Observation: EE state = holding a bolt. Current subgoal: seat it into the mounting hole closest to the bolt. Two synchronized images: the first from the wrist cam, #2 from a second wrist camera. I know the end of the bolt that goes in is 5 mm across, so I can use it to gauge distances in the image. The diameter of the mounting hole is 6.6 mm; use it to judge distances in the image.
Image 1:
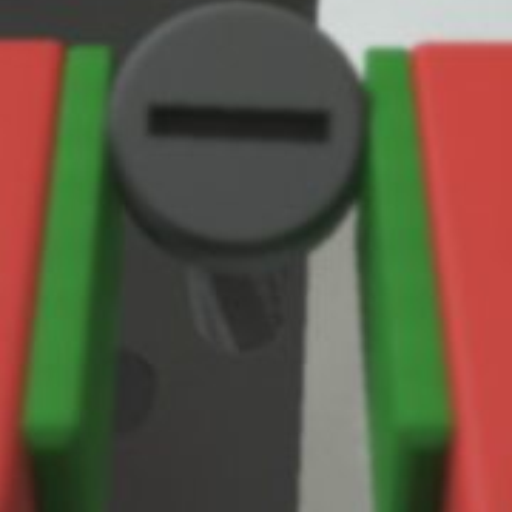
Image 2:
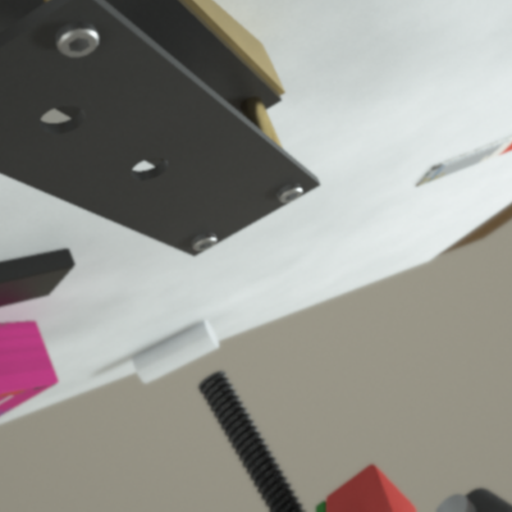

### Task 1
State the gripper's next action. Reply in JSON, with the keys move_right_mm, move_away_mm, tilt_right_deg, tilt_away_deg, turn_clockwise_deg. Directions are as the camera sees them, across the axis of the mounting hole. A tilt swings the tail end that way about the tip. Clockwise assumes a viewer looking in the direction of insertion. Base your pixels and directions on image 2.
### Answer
{"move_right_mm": 2.0, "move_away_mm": -2.2, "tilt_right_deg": -10, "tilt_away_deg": 2, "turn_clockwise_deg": 0}
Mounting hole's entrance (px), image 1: (114, 392)
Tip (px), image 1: (238, 311)
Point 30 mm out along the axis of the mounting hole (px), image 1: (169, 345)
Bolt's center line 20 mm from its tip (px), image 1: (238, 226)
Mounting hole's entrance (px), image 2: (149, 169)
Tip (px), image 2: (211, 379)
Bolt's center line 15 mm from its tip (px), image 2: (260, 464)
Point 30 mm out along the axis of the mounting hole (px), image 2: (206, 326)
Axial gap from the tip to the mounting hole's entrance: 37.5 mm
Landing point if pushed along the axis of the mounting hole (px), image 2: (140, 179)
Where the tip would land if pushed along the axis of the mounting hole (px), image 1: (152, 378)
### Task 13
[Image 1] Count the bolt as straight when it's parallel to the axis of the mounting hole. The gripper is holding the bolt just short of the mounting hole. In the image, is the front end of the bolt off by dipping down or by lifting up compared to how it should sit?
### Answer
down
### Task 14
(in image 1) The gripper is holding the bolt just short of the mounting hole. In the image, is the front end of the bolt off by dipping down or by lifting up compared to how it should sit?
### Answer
down
